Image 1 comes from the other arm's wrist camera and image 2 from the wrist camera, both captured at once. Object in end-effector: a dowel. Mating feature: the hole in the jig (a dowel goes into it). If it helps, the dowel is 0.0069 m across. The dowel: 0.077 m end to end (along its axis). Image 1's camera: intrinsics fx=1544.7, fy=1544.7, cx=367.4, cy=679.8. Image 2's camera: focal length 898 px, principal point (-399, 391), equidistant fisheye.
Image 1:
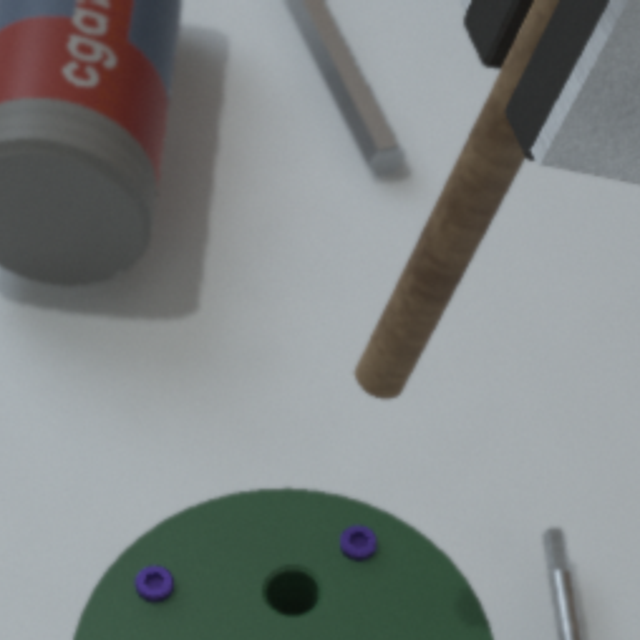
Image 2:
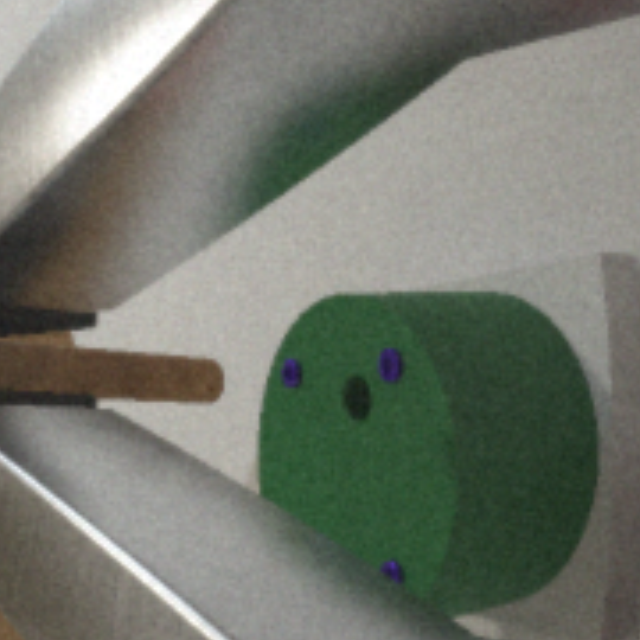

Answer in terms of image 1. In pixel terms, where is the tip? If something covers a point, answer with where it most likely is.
(376, 385)

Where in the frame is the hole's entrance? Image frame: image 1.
(292, 590)

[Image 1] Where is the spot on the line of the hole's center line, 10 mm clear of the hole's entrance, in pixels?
(293, 556)

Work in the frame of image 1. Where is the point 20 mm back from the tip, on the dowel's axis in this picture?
(435, 268)

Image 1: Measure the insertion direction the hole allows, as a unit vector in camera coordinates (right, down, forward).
[-0.05, 0.45, 0.89]

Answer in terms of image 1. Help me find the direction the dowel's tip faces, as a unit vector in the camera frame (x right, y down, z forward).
[-0.35, 0.56, 0.75]

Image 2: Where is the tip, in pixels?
(212, 381)

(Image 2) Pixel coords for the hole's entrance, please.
(355, 399)

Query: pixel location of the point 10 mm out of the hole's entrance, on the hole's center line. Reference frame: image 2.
(316, 402)

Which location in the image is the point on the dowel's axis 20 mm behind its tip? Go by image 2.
(125, 375)

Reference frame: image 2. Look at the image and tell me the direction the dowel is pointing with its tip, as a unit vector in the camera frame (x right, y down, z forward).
[0.98, 0.03, 0.20]

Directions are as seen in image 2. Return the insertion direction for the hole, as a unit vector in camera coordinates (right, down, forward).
[0.99, -0.05, -0.13]

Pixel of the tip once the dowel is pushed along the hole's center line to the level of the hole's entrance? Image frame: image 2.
(395, 369)

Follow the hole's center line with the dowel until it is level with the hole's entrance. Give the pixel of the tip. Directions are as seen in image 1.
(360, 549)

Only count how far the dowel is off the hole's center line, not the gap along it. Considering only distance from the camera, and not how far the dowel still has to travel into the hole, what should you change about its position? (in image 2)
Move it farther from the camera

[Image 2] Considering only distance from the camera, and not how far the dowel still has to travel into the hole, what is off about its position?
It is too close to the camera

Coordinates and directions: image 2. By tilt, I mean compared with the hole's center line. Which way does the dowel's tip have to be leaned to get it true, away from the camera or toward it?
Toward

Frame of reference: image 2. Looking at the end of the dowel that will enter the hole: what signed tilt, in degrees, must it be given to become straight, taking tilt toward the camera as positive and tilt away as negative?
20°

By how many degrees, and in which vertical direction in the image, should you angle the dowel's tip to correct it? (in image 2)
4° up

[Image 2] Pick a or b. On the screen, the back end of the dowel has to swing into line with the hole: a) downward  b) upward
a

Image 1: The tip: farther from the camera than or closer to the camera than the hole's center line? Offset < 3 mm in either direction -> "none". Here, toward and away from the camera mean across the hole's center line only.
Farther

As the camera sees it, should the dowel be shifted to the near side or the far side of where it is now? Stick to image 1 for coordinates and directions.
the near side
